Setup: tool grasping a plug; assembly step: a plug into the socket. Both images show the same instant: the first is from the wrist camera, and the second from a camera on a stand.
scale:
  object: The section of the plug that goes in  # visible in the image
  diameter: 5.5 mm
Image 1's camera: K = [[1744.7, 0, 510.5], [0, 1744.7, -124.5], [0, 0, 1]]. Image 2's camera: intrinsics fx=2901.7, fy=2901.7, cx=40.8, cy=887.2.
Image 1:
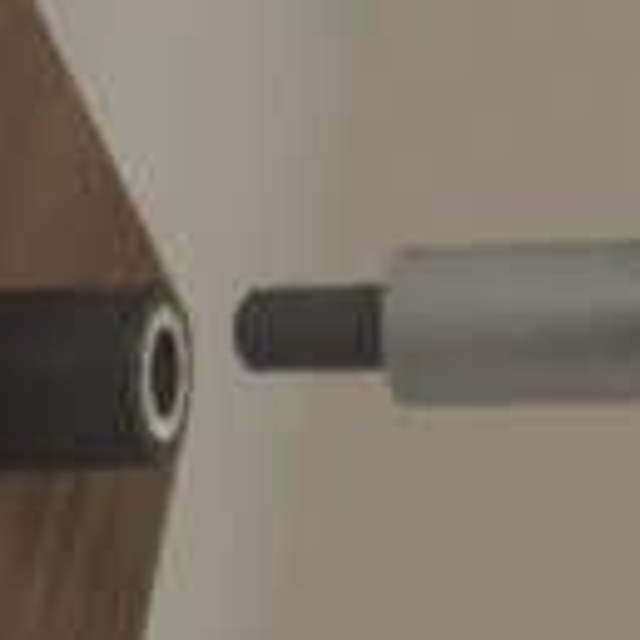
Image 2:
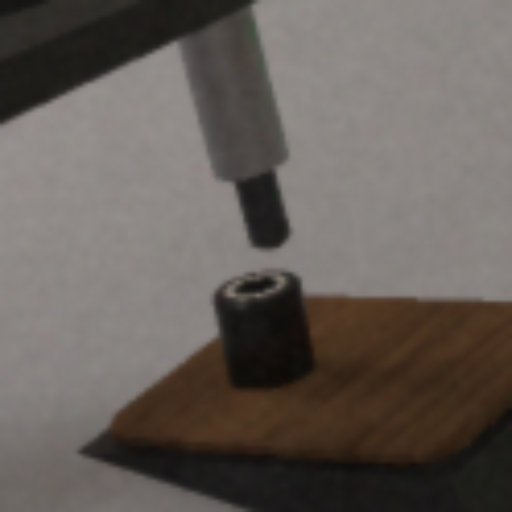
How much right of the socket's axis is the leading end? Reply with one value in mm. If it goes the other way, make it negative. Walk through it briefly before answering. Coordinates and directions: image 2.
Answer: Leading end at [272, 244], socket at [255, 286]
Gap along the axis ≈ 4.3 mm
Pushed straight in, it lands at [278, 275]
Its miss has a component of 23.8 px right
Scale that way ≈ 7.74 px/mm
Offset = 23.8 / 7.74 = 3.1 mm
=> 3.1
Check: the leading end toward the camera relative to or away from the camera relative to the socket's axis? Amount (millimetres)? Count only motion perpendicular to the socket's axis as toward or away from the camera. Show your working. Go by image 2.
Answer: Image 2: leading end at [272, 244], socket at [255, 286]
Image 1: leading end at [243, 330], socket at [164, 372]
Let g be the gap along the axis, d the offset away from image 2's camera, and s the offset to the right in image 2
s ≈ 3.1 mm
In image 2 it looks 4.9 mm out along the axis: 0.94 g + 0.33 d = 4.9
In image 1 it looks -2.5 mm across the axis (down is positive): -1.0 d - 0.05 s = -2.5
Solving: g = 4.4 mm, d = 2.3 mm
=> Away, 2.3 mm
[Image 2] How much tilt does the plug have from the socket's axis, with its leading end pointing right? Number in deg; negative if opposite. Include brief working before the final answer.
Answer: Leading end at [272, 244]
20 mm back along its center line: [233, 97]
If it were straight, that would be at [244, 93]
The difference has a component of 11.5 px left
At about 7.99 px/mm, that's 11.5 / 7.99 = 1.4 mm
Its rear end leans asin(1.4 / 20) = 4° that way, so its leading end points right
=> 4
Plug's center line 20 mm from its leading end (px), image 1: [540, 322]
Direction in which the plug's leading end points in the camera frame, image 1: [-0.98, 0.08, 0.21]
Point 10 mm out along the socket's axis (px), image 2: [242, 212]
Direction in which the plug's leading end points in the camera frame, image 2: [0.28, 0.81, 0.51]
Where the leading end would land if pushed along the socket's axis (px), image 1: [180, 333]
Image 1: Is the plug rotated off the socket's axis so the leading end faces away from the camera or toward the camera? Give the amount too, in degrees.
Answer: Away, 4°
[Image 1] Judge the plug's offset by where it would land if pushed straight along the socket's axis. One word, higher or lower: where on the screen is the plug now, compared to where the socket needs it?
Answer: higher
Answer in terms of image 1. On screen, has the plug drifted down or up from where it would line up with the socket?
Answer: Up
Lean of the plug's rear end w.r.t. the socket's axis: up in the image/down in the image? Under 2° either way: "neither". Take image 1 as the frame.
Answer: neither
